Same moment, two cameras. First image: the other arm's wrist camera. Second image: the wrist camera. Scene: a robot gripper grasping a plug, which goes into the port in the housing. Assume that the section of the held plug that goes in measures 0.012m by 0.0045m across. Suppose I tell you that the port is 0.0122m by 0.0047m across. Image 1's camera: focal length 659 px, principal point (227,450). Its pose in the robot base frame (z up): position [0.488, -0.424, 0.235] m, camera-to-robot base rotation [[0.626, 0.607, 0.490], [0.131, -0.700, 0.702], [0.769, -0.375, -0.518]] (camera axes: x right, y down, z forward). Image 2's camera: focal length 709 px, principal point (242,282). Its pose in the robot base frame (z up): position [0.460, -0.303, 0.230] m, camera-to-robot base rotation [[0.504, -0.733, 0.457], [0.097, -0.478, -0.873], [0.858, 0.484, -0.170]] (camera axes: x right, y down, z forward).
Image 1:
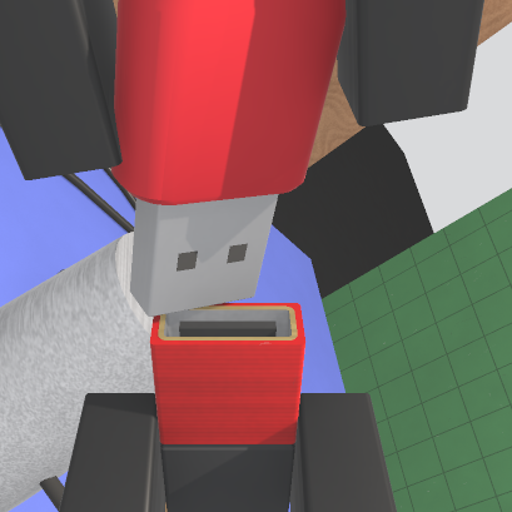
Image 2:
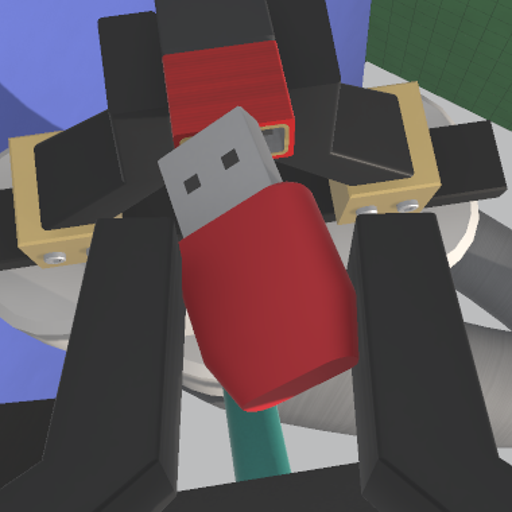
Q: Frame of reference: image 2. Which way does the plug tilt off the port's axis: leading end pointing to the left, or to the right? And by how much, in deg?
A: 9.5° left
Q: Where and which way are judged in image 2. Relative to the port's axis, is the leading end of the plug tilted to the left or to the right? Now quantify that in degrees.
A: 9.5° left
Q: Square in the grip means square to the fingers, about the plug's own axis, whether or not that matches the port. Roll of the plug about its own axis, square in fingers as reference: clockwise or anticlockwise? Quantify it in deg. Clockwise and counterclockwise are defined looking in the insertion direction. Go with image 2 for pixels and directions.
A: 28.9° anticlockwise
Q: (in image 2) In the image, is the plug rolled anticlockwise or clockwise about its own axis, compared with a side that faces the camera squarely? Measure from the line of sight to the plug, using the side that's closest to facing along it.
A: Anticlockwise
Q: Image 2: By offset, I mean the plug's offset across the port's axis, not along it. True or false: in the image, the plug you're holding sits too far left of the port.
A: True
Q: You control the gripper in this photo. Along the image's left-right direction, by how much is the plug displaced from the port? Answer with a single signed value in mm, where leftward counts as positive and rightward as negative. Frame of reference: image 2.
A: +3.3 mm
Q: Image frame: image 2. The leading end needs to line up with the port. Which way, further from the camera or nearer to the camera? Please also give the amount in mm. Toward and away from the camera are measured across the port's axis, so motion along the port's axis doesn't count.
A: 3.4 mm further
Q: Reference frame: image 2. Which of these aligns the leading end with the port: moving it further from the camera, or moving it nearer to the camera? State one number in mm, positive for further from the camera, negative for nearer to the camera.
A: 3.4
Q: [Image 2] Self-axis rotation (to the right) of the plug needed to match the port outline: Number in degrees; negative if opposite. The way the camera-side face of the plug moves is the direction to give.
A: 29.6
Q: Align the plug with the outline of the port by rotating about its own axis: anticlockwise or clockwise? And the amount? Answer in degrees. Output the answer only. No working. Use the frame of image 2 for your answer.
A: 29.6° clockwise
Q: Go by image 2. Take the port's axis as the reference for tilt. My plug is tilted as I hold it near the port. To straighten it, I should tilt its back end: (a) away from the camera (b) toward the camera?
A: b
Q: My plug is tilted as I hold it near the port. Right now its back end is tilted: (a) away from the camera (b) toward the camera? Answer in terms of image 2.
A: a
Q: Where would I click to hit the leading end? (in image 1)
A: (193,295)
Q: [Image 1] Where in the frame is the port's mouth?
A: (227,323)
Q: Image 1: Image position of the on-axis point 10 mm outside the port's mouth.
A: (227,225)
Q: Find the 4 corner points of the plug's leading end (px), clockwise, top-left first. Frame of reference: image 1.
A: (128,291), (233,274), (255,298), (147,319)
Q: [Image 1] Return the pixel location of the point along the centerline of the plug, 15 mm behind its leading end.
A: (216,144)
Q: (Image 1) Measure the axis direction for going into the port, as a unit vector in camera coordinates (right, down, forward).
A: [0.00, 0.71, 0.71]
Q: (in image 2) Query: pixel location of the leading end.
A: (206,140)
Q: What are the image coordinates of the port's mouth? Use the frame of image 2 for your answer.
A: (235,146)
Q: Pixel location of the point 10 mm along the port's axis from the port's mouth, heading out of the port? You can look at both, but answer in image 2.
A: (247,213)
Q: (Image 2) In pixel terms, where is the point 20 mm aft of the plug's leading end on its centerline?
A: (262,286)
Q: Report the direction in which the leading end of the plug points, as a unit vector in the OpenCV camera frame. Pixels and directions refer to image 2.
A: [-0.32, -0.86, 0.41]
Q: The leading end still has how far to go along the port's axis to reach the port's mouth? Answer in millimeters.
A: 1.1 mm
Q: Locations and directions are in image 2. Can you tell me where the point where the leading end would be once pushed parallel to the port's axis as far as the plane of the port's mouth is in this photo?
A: (205,133)
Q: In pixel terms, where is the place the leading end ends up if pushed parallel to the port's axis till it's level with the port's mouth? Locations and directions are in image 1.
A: (193,304)
